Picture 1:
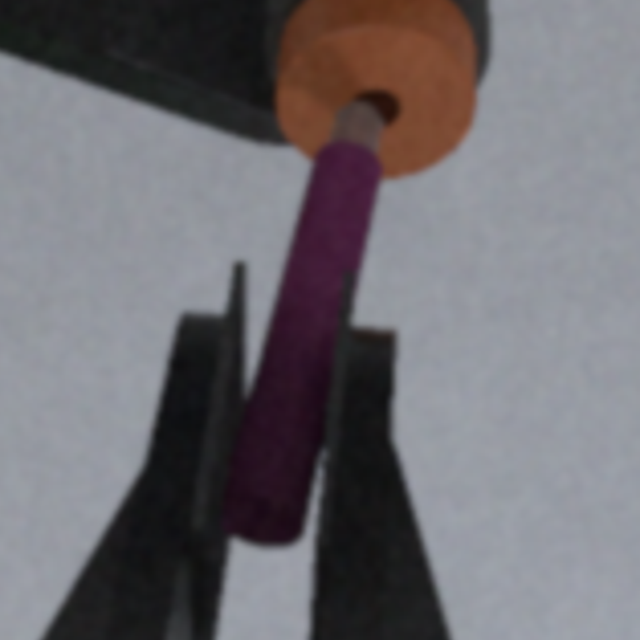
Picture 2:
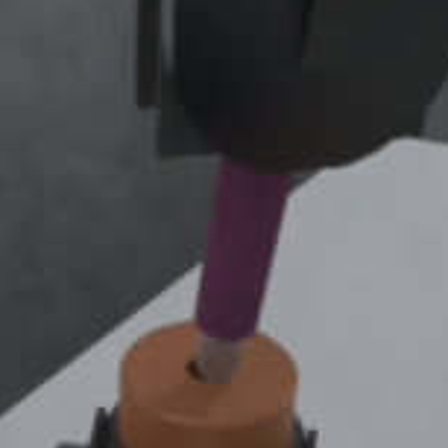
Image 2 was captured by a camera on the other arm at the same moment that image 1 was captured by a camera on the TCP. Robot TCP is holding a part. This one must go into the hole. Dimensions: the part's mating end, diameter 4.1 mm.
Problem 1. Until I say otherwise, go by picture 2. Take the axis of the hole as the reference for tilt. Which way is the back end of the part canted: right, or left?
It's canted right.
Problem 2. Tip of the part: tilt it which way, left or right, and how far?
5° to the right
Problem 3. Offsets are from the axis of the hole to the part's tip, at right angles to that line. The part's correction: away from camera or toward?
Away from the camera.
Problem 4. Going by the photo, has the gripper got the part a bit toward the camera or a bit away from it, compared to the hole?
A bit toward the camera, 1.1 mm.
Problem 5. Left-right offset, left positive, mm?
-0.6 mm
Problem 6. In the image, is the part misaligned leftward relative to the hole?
No
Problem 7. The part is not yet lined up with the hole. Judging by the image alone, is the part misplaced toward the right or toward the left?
Toward the right
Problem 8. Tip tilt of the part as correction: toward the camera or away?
As correction, the tip should be tilted 7° toward the camera.
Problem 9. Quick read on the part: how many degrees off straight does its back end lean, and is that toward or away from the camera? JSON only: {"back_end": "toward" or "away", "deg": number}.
{"back_end": "toward", "deg": 7}
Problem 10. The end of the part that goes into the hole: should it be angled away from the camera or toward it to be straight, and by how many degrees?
Toward the camera, 7°
